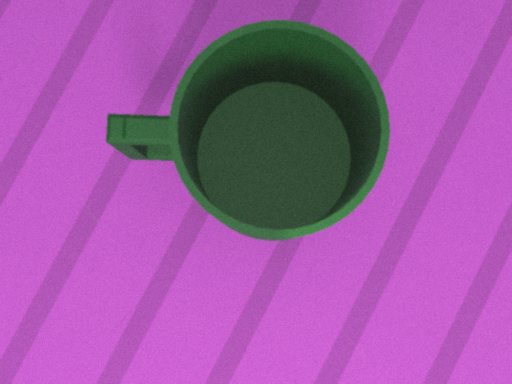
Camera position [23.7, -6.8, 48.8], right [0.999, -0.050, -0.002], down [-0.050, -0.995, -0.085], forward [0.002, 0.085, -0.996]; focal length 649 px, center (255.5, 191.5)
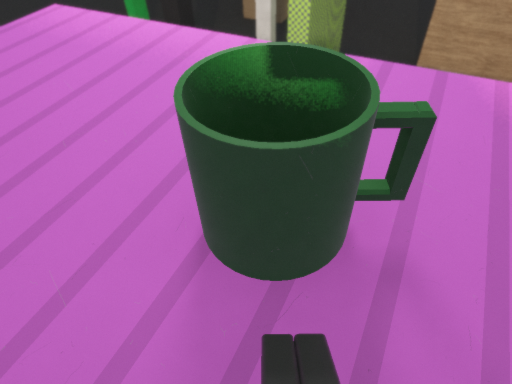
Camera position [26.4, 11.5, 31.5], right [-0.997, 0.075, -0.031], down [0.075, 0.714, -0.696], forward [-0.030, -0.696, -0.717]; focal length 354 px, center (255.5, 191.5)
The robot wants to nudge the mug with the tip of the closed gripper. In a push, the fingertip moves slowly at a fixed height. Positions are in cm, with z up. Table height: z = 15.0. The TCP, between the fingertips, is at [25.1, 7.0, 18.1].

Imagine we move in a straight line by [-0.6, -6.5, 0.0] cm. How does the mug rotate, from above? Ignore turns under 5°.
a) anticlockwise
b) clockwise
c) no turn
c

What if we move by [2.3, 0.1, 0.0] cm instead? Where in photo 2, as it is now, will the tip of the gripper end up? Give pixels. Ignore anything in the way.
[228, 364]

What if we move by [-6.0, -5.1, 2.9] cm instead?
[424, 187]

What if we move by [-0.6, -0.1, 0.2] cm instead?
[308, 349]

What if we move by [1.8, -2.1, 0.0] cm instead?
[241, 306]

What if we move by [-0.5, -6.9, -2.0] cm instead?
[281, 234]

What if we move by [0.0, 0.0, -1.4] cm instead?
[291, 369]

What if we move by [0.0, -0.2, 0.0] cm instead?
[292, 349]
